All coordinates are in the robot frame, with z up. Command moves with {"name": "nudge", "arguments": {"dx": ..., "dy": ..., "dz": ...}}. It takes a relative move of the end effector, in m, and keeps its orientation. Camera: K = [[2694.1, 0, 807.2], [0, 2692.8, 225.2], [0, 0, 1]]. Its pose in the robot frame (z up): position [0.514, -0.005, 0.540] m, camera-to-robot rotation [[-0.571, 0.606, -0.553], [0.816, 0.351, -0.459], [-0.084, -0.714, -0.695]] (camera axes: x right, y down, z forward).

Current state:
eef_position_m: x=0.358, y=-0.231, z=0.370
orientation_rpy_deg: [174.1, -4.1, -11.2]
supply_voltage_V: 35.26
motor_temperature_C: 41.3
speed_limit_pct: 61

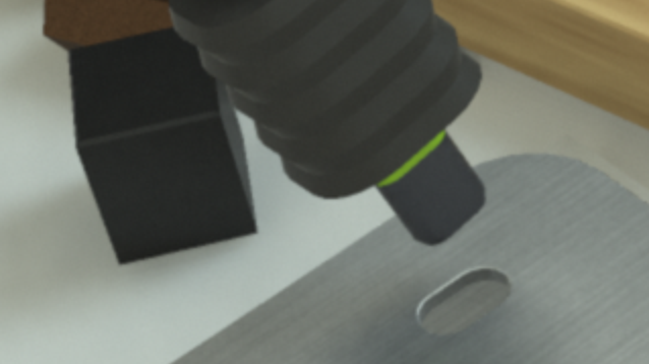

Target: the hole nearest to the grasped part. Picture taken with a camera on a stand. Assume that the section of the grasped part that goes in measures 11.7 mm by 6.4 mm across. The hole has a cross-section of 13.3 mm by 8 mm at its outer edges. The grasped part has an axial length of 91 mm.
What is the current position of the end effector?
x=0.358, y=-0.231, z=0.370
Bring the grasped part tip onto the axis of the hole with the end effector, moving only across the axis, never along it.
{"name": "nudge", "arguments": {"dx": 0.005, "dy": 0.004, "dz": 0.000}}
